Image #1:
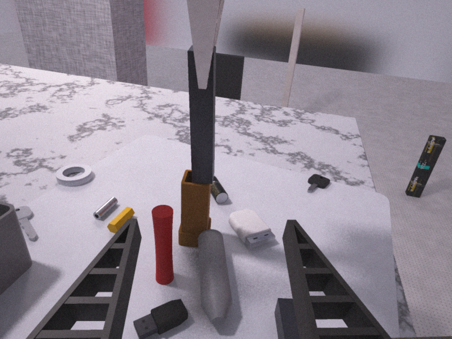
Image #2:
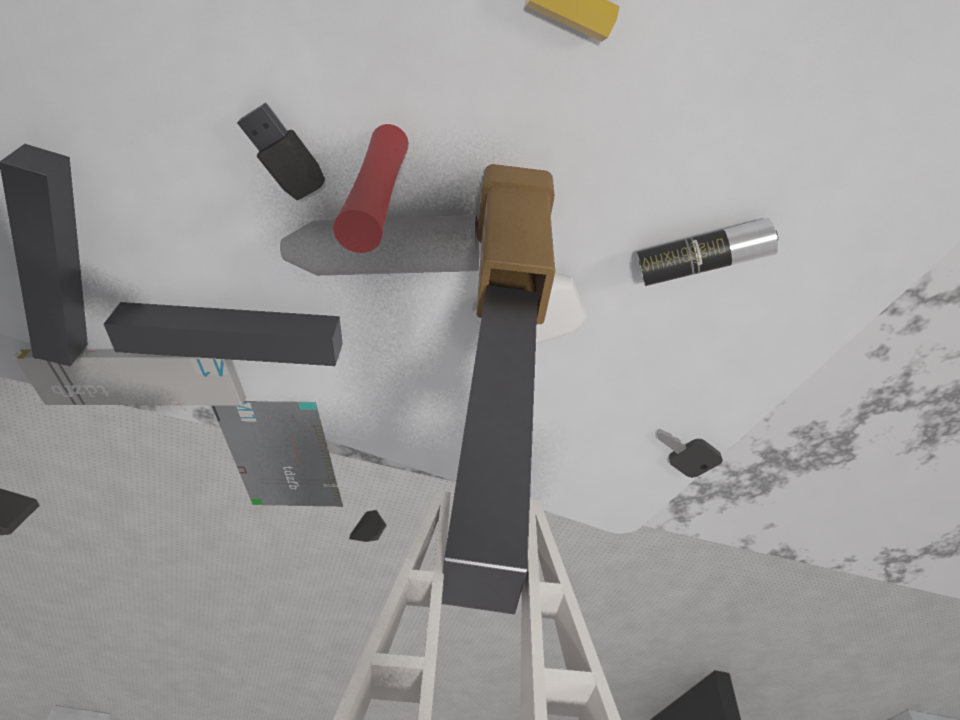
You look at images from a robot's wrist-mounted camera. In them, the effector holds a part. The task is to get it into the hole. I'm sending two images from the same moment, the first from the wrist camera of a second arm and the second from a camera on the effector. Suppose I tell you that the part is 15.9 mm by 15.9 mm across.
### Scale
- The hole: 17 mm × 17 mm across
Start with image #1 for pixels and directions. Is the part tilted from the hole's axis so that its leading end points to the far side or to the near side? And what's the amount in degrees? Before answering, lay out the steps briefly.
Leading end at (203, 177)
50 mm back along its center line: (202, 119)
If it were straight, that would be at (206, 118)
The difference has a component of 1.3 px to the near side
At about 0.52 px/mm, that's 1.3 / 0.52 = 2.5 mm
Its rear end leans asin(2.5 / 50) = 3° that way, so its leading end points to the far side
So: 3° to the far side

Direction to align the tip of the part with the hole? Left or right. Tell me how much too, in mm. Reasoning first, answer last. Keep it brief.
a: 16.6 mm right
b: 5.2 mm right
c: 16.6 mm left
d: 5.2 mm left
Leading end at (203, 177), hole at (196, 177)
Gap along the axis ≈ 0.9 mm
Pushed straight in, it lands at (203, 178)
Its miss has a component of 6.6 px right
Scale that way ≈ 1.26 px/mm
Offset = 6.6 / 1.26 = 5.2 mm
So: d

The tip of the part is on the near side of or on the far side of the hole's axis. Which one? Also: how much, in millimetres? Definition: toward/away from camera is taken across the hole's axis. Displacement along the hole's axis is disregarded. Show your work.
Image #1: leading end at (203, 177), hole at (196, 177)
Image #2: leading end at (508, 309), hole at (514, 294)
Let g be the gap along the axis, d the offset away from image #1's camera, and s the offset to the right in image #1
s ≈ 5.2 mm
In image #1 it looks -0.2 mm out along the axis: 0.85 g + 0.53 d - 0.01 s = -0.2
In image #2 it looks -1.9 mm across the axis (right is positive): 1.0 d - 0.03 s = -1.9
Solving: g = 0.9 mm, d = -1.7 mm
So: 1.7 mm to the near side

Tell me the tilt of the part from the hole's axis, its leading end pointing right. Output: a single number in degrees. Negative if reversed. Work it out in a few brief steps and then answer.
Leading end at (203, 177)
50 mm back along its center line: (202, 119)
If it were straight, that would be at (206, 118)
The difference has a component of 3.1 px left
At about 1.41 px/mm, that's 3.1 / 1.41 = 2.2 mm
Its rear end leans asin(2.2 / 50) = 3° that way, so its leading end points right
So: 3
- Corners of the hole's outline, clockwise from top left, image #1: (188, 171), (208, 172), (206, 184), (184, 181)
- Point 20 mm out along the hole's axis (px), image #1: (197, 155)
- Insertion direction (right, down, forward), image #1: [-0.07, 0.86, 0.50]
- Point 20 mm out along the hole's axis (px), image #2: (514, 334)
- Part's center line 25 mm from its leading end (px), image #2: (503, 358)
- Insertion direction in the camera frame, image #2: [0.04, -0.66, 0.75]
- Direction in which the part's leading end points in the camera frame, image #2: [0.09, -0.62, 0.78]
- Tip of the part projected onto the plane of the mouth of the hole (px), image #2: (508, 307)

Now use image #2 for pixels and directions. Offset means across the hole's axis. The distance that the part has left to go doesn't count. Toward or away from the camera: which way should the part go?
Toward the camera

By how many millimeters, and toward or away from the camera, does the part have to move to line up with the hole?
5.2 mm toward the camera.
